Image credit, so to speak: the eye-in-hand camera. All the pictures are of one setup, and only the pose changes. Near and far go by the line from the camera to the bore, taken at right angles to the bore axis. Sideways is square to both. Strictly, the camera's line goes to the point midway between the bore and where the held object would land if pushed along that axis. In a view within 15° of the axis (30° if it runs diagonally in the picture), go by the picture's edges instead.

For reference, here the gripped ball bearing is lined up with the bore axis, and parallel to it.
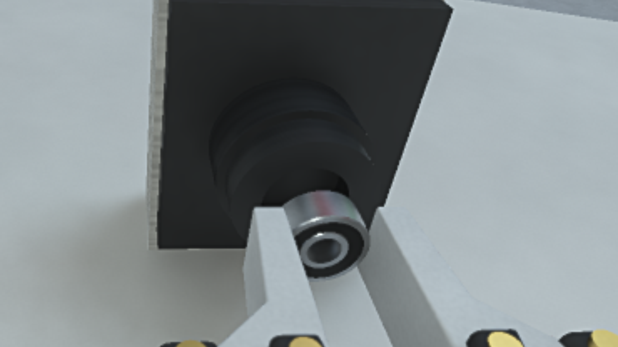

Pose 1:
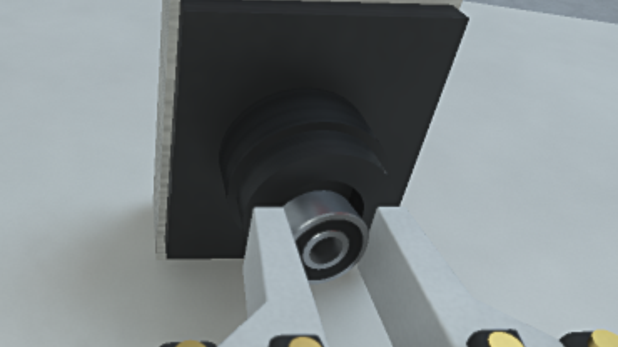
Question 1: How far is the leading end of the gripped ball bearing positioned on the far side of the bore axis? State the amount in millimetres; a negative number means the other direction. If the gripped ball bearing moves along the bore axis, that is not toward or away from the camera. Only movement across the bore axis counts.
-1.6
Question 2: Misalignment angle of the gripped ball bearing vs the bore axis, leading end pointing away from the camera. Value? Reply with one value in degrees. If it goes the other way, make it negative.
1
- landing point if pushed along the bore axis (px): (305, 214)

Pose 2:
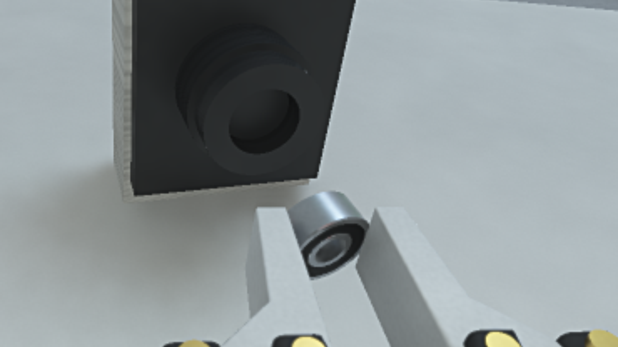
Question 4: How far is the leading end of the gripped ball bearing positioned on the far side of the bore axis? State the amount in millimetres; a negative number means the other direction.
1.2
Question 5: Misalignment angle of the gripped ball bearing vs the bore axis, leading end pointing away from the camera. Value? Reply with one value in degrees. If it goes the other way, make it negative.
-11
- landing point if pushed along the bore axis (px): (252, 135)

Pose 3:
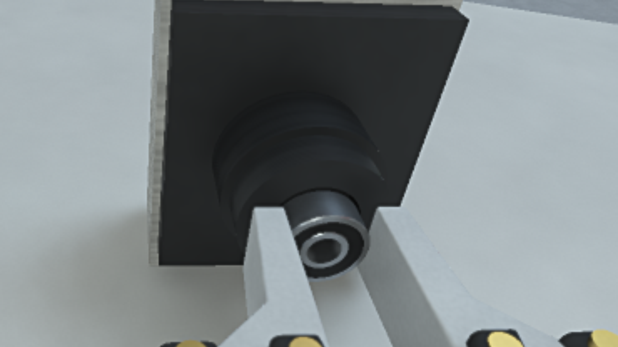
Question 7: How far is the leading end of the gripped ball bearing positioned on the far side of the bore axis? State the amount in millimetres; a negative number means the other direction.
0.2
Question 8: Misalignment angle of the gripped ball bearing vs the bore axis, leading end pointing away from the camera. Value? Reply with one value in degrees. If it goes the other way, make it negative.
0
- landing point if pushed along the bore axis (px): (313, 224)

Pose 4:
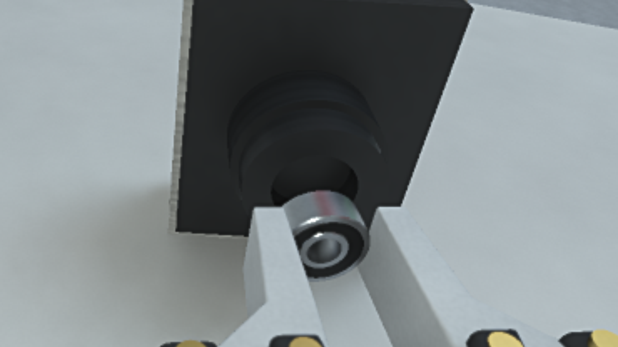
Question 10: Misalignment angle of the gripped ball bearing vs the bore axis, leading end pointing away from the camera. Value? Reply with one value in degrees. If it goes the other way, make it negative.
-2
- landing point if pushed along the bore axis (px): (305, 189)

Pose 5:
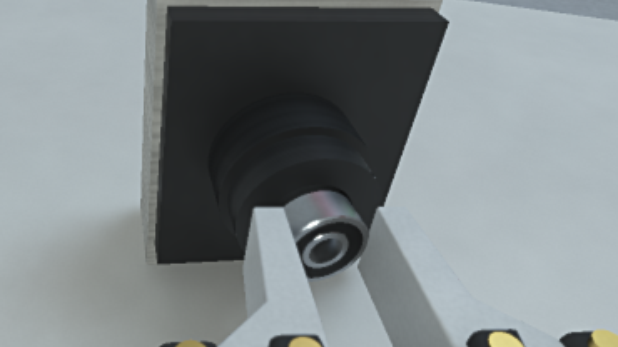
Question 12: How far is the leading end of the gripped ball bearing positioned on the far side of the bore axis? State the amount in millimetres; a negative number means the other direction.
-3.4
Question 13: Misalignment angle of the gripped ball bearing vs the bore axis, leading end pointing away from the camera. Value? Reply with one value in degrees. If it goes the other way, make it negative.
-3
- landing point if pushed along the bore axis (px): (303, 208)

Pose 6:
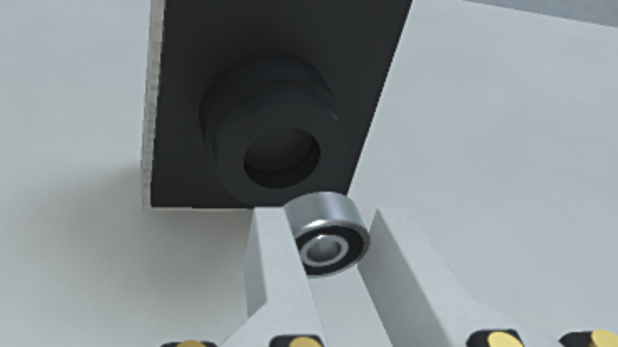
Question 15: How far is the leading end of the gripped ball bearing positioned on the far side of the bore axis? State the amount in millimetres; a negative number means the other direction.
-3.0
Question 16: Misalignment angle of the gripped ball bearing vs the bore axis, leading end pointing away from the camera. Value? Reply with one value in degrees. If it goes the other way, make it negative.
-5
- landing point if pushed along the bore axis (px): (284, 147)

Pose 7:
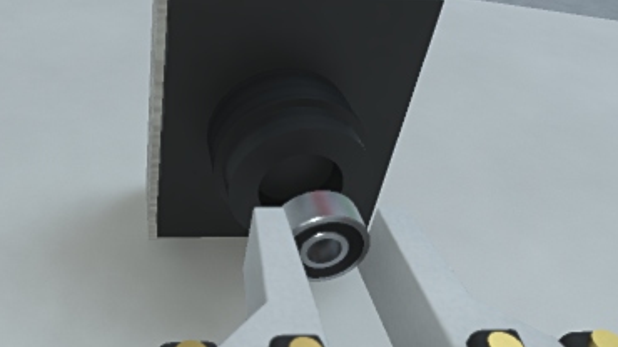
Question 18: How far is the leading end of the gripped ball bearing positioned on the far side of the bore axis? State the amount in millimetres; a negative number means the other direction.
0.2
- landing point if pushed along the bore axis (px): (299, 189)
